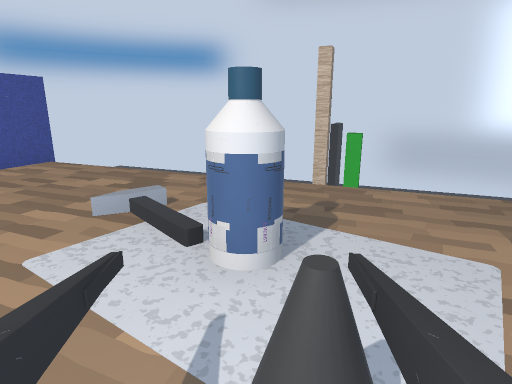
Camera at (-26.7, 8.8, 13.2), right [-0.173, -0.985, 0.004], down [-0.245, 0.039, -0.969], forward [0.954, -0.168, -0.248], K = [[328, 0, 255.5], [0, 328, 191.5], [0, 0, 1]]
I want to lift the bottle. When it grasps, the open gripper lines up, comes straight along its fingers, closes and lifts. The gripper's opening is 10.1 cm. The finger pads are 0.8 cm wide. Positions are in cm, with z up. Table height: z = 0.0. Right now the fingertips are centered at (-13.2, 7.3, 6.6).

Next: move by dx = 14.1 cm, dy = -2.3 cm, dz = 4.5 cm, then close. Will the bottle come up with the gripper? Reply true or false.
true

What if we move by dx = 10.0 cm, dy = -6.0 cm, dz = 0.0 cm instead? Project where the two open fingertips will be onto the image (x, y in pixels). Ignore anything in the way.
(232, 196) and (363, 196)

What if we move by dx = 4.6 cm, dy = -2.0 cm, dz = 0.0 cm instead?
(175, 221) and (345, 222)
